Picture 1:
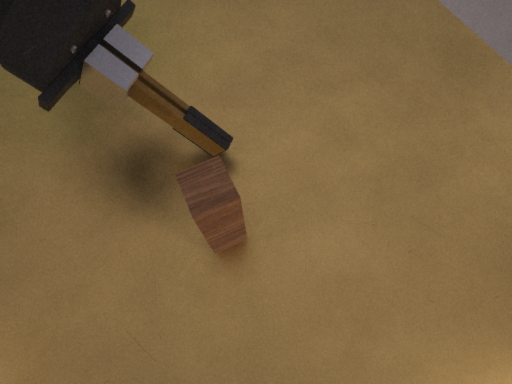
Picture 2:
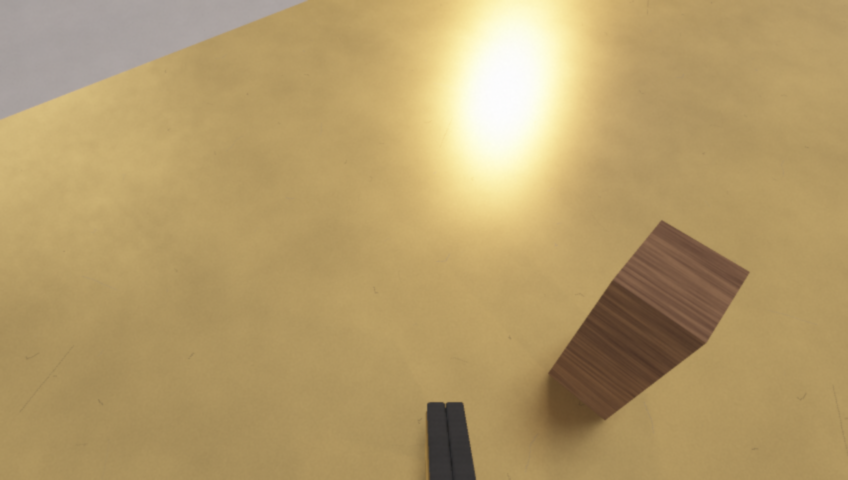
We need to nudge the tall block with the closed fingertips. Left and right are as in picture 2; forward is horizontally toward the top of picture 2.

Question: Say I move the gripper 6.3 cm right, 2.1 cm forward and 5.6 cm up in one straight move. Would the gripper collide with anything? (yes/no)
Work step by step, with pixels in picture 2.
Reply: Path of the gripper's tip: (444, 432) to (689, 300)
Height above the table: 1.0 cm to 6.6 cm
After 5.5 cm, a finger hits the tall block at (608, 320).
Answer: yes

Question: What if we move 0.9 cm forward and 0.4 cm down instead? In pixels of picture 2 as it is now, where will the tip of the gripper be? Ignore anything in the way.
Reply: (443, 409)

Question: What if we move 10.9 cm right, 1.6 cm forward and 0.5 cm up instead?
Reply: (750, 382)
